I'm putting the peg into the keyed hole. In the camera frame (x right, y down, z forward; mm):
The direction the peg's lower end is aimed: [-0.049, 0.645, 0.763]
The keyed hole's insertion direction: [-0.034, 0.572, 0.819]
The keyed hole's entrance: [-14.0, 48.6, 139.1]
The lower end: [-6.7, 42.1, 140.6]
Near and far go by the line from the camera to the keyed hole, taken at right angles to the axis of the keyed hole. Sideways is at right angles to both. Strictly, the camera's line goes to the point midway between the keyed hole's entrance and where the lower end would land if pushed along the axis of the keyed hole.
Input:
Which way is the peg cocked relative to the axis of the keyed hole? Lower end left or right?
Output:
left
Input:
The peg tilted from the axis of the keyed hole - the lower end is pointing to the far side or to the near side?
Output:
near side
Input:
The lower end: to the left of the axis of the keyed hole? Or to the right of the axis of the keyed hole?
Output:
right
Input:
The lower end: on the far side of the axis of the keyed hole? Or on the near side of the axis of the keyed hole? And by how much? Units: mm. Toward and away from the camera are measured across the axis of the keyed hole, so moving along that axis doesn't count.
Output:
5.3 mm to the far side
